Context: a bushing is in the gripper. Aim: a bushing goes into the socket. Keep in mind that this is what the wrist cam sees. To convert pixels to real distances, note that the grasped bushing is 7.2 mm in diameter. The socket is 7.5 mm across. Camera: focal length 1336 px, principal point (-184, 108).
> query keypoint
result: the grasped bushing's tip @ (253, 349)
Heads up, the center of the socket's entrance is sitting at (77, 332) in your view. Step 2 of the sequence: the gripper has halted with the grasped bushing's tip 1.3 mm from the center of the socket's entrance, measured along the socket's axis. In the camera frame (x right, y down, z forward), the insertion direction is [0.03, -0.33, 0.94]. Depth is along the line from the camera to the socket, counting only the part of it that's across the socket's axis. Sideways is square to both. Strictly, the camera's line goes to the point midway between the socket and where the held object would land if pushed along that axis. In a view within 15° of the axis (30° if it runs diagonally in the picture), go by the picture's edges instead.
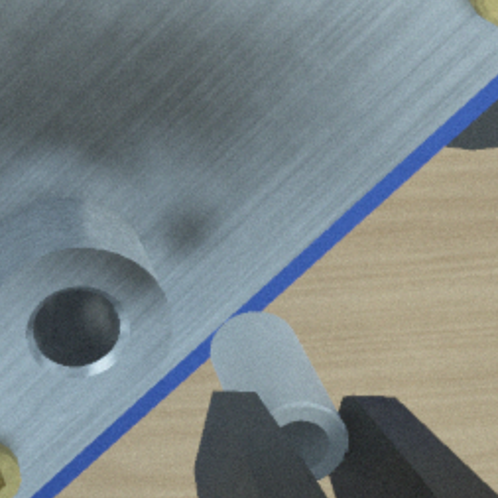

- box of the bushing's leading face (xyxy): [210, 311, 297, 386]
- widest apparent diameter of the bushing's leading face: 88 px
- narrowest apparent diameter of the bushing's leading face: 74 px
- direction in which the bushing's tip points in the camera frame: [0.07, -0.33, 0.94]
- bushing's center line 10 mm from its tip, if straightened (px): (290, 415)
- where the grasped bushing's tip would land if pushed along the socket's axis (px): (249, 342)

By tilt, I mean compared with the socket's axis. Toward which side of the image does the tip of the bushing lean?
Right

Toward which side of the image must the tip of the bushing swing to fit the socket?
Left

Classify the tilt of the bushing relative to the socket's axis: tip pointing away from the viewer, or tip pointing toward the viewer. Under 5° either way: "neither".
neither

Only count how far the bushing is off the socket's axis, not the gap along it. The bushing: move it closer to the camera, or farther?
Closer
